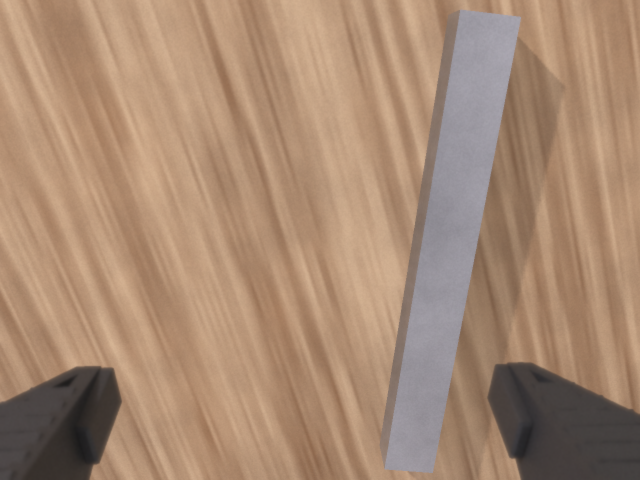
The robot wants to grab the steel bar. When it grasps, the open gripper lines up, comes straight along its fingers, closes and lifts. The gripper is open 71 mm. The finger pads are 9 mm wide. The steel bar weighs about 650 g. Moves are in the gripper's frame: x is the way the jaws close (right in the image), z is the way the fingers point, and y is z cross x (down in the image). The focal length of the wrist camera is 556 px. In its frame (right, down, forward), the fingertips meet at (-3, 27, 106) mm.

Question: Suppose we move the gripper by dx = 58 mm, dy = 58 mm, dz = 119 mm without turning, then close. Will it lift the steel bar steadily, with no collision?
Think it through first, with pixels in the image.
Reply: Open fingertips: (358, 274) and (522, 273)
Their height above the table: 12 mm
Way in: clear.
The fingers overlap it by 7 mm from their tips.
Width at the pads: 23 mm
Once gripped, the pads press on it about 5° from head-on.
Weight: about 650 g
Center of mass: (439, 262)
The pads can hold that.
Answer: Yes
